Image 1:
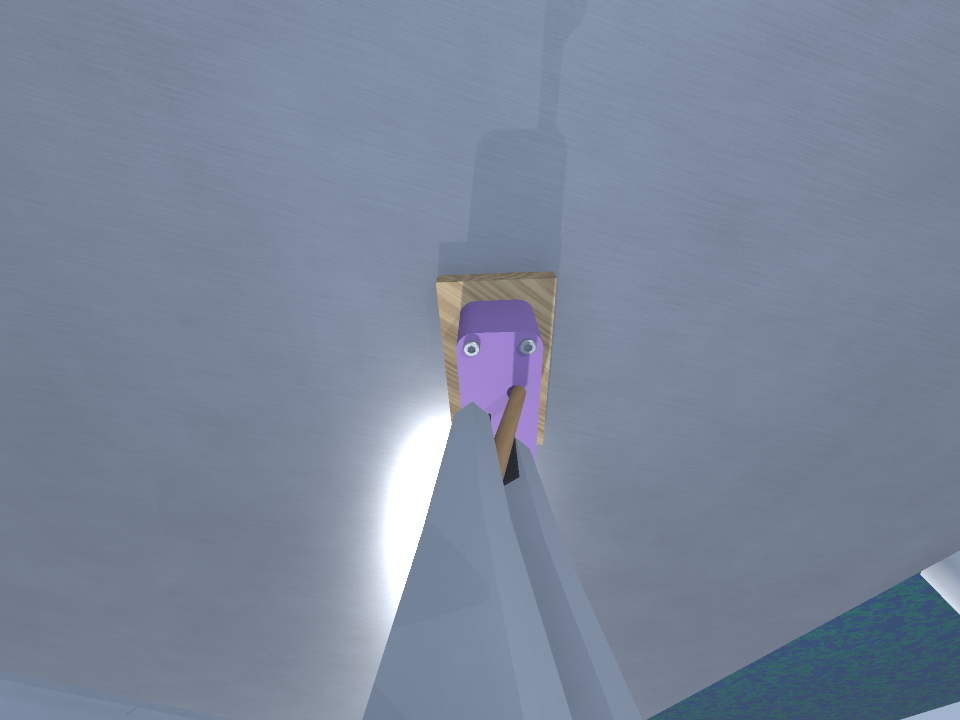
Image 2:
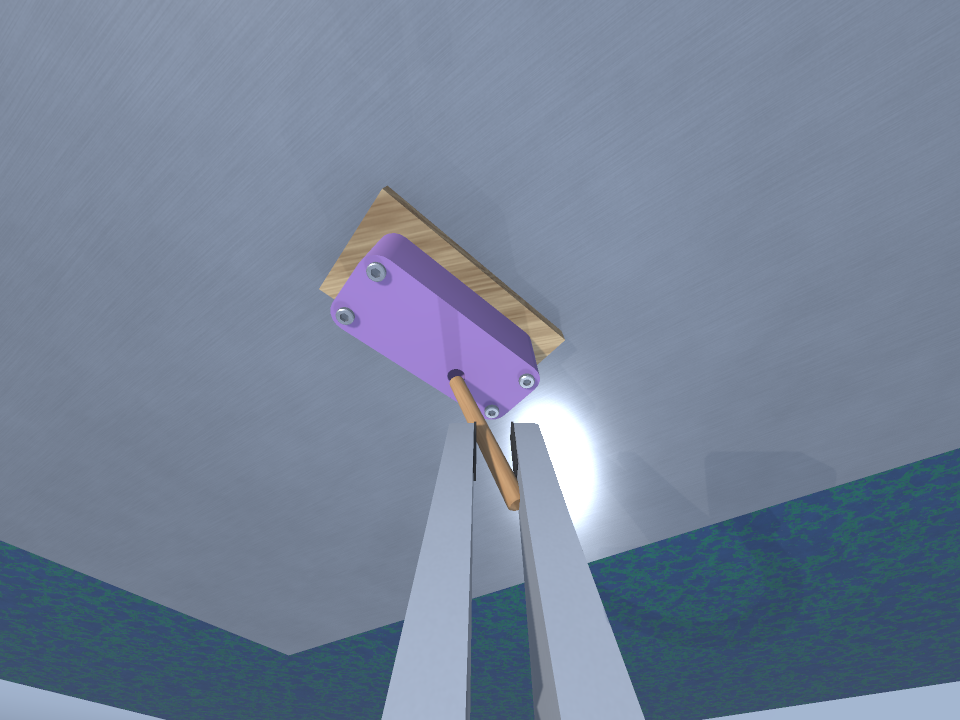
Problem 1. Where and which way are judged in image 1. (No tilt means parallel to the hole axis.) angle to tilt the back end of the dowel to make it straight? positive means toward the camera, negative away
-16.9°

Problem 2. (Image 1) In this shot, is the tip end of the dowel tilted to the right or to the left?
It's tilted to the right.

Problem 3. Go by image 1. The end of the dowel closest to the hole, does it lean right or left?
It leans right.

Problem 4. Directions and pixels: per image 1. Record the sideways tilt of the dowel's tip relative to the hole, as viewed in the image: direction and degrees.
Right, 10.4°

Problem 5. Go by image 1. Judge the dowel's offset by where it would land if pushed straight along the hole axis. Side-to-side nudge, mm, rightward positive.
-1.3 mm

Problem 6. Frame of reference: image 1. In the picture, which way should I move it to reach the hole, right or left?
left

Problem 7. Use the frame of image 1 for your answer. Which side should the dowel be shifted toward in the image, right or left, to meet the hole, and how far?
Left, 1.3 mm

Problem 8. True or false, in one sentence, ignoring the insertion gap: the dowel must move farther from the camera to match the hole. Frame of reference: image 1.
True, it must move farther from the camera.

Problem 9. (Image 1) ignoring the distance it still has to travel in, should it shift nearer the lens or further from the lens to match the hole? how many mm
further from the lens, 0.8 mm
